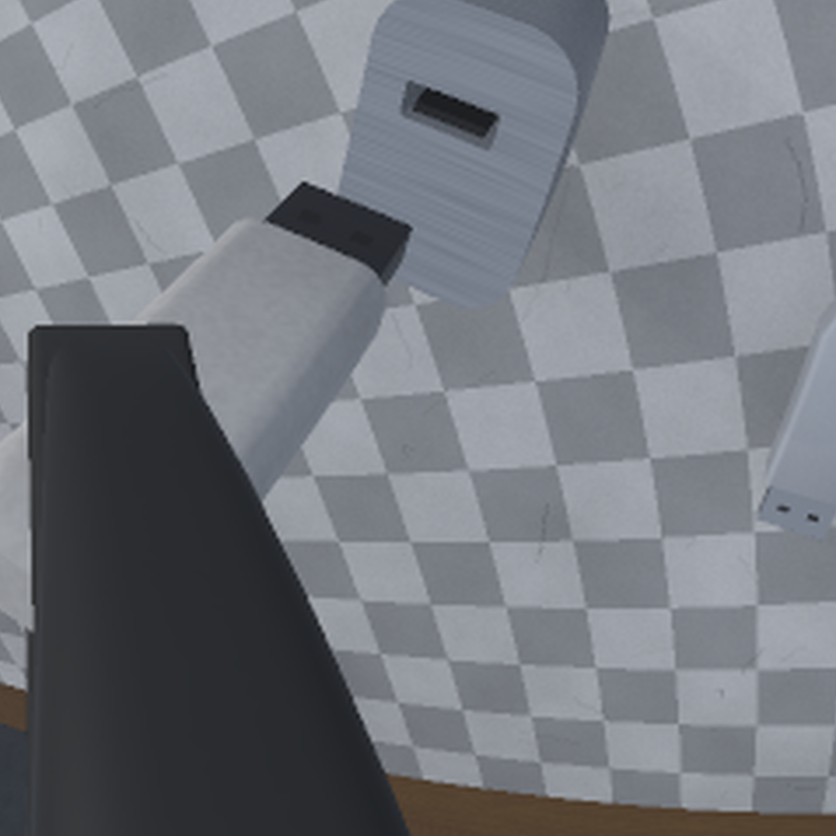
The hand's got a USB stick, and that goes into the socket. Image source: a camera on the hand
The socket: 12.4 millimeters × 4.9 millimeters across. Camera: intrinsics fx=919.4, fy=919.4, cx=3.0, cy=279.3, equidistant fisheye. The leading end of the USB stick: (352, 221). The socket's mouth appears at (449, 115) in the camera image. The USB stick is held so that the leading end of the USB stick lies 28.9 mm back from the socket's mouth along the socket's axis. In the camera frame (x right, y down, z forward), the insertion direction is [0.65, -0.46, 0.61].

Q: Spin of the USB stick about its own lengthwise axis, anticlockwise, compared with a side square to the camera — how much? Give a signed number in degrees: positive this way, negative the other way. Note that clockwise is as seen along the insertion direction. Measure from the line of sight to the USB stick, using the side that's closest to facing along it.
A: +21

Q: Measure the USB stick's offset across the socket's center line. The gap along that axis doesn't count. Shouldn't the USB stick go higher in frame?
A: Yes

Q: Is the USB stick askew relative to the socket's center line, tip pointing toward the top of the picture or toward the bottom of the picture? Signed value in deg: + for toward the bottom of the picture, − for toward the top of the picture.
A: -1

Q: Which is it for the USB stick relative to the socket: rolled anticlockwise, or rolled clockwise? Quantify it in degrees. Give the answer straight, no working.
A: 0°

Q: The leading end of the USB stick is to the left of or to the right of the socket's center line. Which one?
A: left

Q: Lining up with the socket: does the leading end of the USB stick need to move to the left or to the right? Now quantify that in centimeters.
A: right, 0.14 cm
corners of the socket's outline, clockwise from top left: (407, 79), (501, 115), (490, 151), (398, 115)
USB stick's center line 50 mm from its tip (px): (39, 578)
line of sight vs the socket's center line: 25°
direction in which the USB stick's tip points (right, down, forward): [0.63, -0.48, 0.61]
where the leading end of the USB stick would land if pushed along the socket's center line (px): (435, 123)
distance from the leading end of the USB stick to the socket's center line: 0.22 cm
